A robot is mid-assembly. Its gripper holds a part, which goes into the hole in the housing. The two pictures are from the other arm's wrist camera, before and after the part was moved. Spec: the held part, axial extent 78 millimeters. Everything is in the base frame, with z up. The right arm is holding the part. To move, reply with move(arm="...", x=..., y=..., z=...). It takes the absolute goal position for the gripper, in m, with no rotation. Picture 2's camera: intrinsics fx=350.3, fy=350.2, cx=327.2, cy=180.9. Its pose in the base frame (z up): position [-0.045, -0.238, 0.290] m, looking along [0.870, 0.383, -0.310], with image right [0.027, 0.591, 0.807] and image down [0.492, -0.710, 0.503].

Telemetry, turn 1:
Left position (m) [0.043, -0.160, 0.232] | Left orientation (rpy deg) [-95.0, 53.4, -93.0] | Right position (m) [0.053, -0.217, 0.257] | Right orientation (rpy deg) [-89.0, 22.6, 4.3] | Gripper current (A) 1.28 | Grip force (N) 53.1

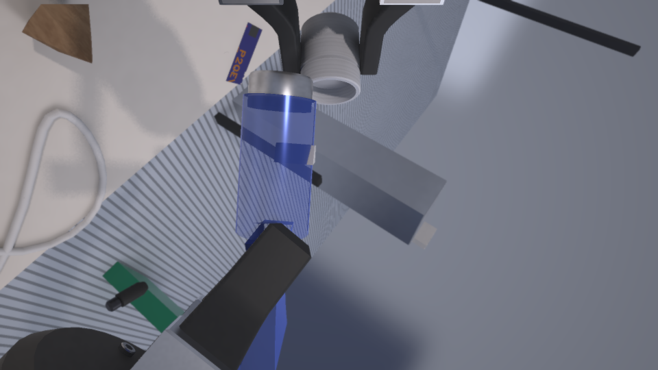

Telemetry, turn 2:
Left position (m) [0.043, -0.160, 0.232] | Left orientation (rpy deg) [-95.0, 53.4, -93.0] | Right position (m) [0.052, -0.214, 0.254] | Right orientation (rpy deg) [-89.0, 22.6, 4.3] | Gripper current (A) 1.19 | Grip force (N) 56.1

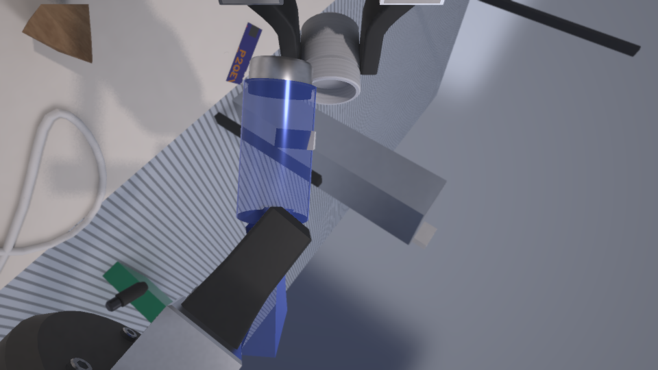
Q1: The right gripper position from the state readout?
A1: [0.052, -0.214, 0.254]

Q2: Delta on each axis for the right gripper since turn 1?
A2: [-0.001, 0.003, -0.003]
